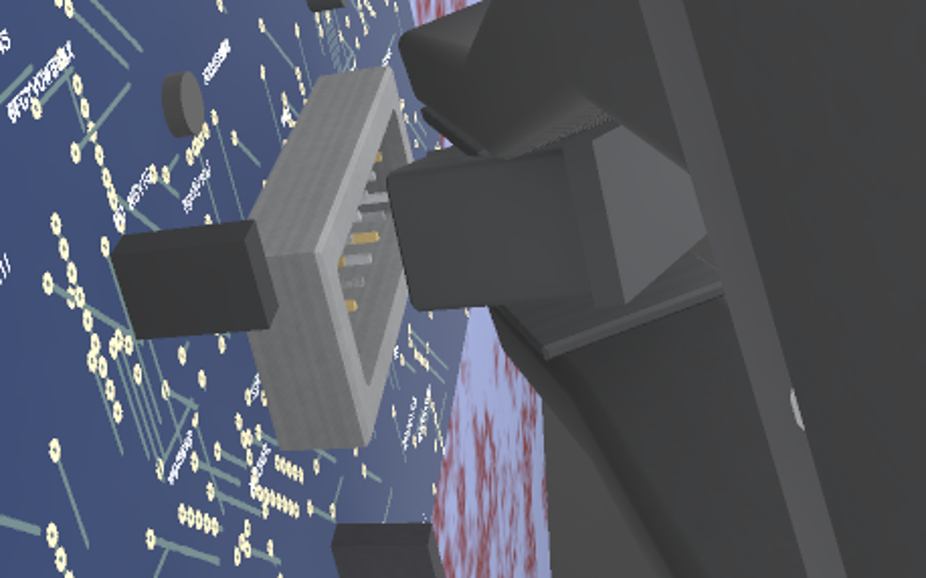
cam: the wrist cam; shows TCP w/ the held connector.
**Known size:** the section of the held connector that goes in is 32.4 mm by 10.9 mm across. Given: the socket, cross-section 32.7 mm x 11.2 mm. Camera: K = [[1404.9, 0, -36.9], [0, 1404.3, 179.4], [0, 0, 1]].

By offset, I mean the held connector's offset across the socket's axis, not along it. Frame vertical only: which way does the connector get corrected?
Toward the bottom

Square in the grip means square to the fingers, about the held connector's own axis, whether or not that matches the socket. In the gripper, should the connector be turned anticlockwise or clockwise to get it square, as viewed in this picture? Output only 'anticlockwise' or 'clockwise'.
anticlockwise

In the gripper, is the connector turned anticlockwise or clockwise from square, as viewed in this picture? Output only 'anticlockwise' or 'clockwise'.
clockwise

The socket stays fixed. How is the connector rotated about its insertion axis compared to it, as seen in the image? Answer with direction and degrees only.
clockwise 17 degrees

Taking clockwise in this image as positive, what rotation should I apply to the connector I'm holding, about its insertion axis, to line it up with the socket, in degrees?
-17°

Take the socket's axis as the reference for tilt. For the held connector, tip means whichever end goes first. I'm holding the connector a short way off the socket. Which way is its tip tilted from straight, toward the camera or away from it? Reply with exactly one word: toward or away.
away

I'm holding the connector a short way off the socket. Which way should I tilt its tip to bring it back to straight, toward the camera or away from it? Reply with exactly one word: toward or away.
toward

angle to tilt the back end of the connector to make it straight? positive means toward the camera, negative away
-13°
